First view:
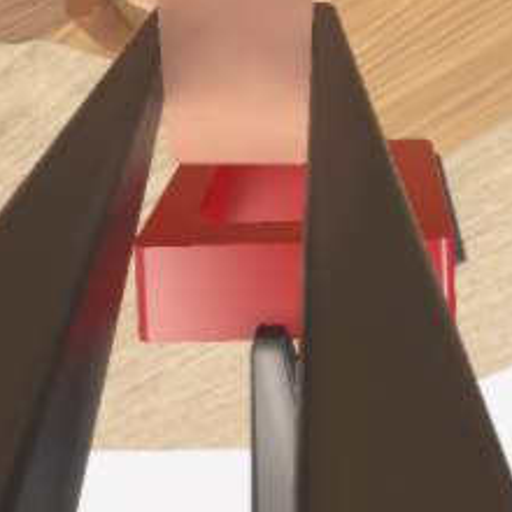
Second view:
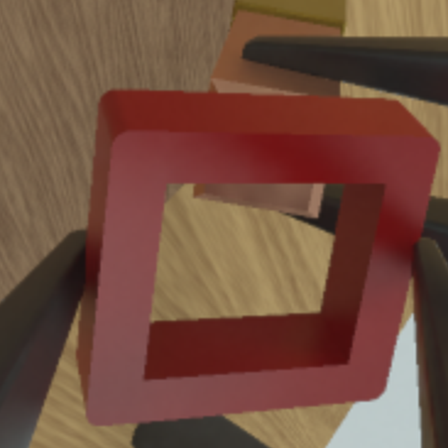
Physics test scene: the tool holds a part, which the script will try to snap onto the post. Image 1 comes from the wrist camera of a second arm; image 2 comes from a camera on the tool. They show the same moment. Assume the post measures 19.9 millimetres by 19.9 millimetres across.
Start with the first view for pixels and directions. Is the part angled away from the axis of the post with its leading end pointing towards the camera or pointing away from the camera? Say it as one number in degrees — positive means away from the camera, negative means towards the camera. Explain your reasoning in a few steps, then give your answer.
Leading end at (301, 183)
10 mm back along its center line: (304, 247)
If it were straight, that would be at (302, 235)
The difference has a component of 15.3 px towards the camera
At about 4.54 px/mm, that's 15.3 / 4.54 = 3.4 mm
Its back end leans asin(3.4 / 10) = 20° that way, so its leading end points away from the camera
Final answer: +20

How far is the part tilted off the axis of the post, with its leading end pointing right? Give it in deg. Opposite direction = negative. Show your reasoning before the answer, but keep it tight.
Leading end at (301, 183)
10 mm back along its center line: (304, 247)
If it were straight, that would be at (302, 235)
The difference has a component of 1.0 px right
At about 6.35 px/mm, that's 1.0 / 6.35 = 0.2 mm
Its back end leans asin(0.2 / 10) = 1° that way, so its leading end points left
Final answer: -1

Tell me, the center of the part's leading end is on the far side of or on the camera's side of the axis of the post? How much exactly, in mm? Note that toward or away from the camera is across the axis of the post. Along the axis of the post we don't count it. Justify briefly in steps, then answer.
The first view: leading end at (301, 183), post at (246, 128)
The second view: leading end at (240, 231), post at (264, 153)
Let g be the gap along the axis, d the offset away from the first view's camera, and s the offset to the right in the first view
s ≈ 8.1 mm
In the first view it looks 8.8 mm out along the axis: 0.81 g - 0.58 d + 0.02 s = 8.8
In the second view it looks -1.3 mm across the axis (right is positive): -1.0 d - 0.06 s = -1.3
Solving: g = 11.2 mm, d = 0.8 mm
Final answer: 0.8 mm to the far side

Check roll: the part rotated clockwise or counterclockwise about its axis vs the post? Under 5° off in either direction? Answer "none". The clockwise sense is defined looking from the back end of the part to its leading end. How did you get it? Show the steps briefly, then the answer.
Across its leading end, its midline runs from (163, 188) to (441, 179)
Matched to the post, that would run from (163, 189) to (441, 178)
So it's rolled about 1° counterclockwise
Final answer: none

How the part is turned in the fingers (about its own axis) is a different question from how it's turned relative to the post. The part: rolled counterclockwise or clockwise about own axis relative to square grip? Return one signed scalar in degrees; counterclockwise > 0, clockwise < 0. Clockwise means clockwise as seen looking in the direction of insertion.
-9

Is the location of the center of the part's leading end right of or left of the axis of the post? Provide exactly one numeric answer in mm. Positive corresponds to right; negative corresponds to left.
+8.1

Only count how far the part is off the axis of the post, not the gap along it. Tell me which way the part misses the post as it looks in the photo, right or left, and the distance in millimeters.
Right, 8.1 millimeters
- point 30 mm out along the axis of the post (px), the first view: (253, 284)
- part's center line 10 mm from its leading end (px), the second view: (258, 268)
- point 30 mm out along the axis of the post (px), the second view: (248, 241)
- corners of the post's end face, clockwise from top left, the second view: (219, 94), (327, 113), (308, 210), (203, 193)
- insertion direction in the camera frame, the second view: [-0.04, -0.33, 0.94]
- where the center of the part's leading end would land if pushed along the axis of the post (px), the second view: (247, 200)
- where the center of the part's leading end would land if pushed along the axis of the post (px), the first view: (301, 123)

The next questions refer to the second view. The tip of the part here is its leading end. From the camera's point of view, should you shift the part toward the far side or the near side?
The near side

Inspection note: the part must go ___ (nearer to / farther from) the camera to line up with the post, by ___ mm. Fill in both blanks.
Nearer to, 8.1 mm
